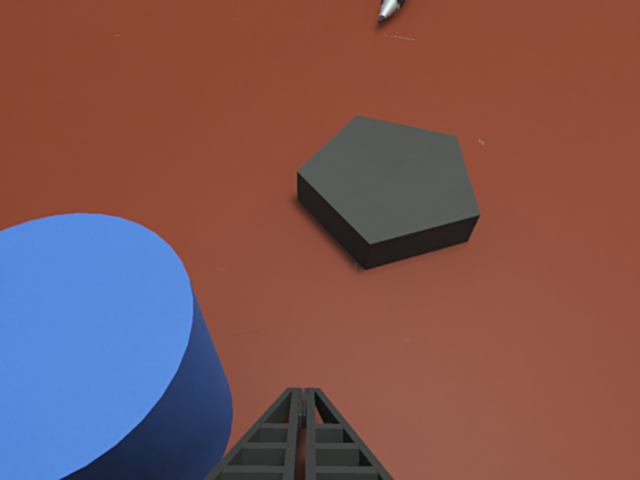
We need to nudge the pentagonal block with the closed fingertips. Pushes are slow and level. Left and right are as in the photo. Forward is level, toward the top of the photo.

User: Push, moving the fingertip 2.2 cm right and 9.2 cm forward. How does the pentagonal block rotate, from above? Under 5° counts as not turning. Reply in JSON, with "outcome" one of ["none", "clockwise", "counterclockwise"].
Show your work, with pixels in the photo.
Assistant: The push goes from (303, 393) to (359, 177).
In the photo, it goes mostly up.
The center of mass is at (388, 186).
The push's line passes left of the center of mass.
Pushing up, left of the center of mass, turns it clockwise.
Answer: {"outcome": "clockwise"}

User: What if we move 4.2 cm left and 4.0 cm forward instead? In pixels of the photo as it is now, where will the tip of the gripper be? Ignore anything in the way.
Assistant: (185, 280)
